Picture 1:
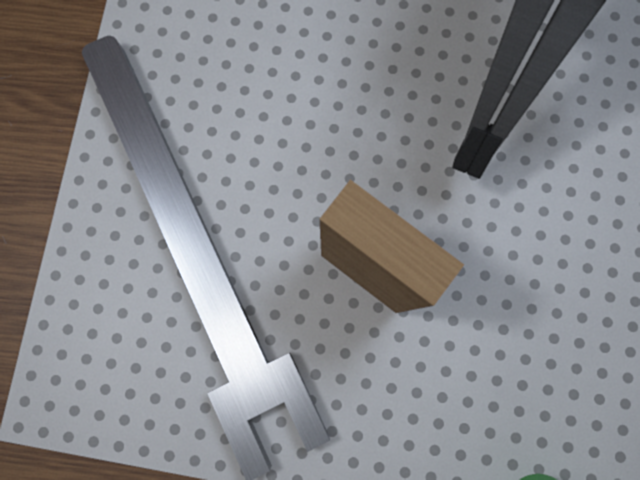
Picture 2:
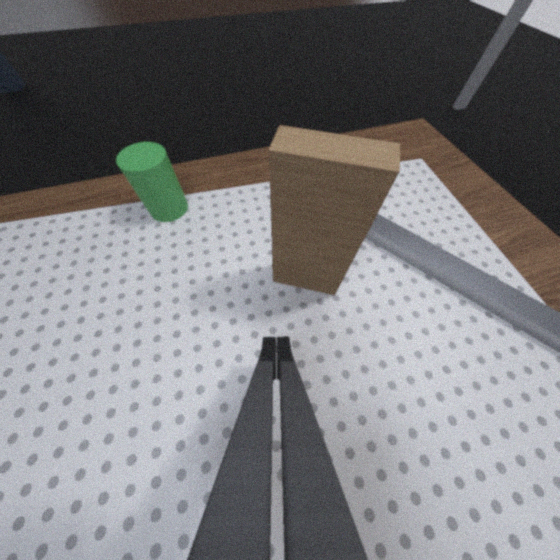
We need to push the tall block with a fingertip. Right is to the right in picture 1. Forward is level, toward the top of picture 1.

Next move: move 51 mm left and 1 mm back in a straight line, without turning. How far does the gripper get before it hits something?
All the way
